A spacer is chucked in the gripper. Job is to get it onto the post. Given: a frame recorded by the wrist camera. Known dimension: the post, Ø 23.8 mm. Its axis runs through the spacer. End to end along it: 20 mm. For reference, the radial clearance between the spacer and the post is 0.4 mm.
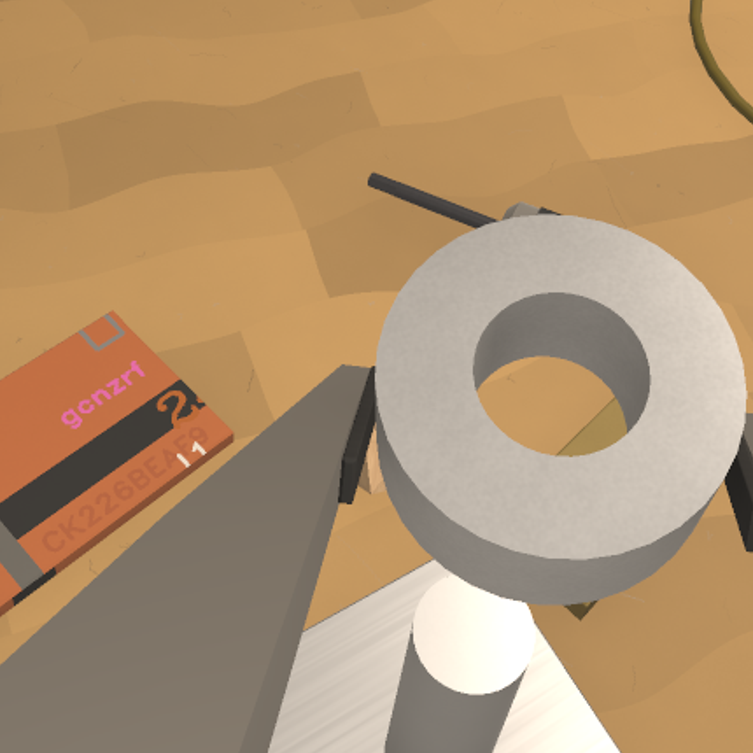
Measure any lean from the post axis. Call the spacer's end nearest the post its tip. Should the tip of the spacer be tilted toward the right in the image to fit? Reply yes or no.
no

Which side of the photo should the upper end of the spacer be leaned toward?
The right.

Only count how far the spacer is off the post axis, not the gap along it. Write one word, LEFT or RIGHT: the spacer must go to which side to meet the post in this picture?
LEFT

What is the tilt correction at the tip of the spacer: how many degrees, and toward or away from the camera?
10° toward the camera

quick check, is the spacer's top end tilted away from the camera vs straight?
no

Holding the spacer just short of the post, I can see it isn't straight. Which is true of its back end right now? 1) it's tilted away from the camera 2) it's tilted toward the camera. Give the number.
2
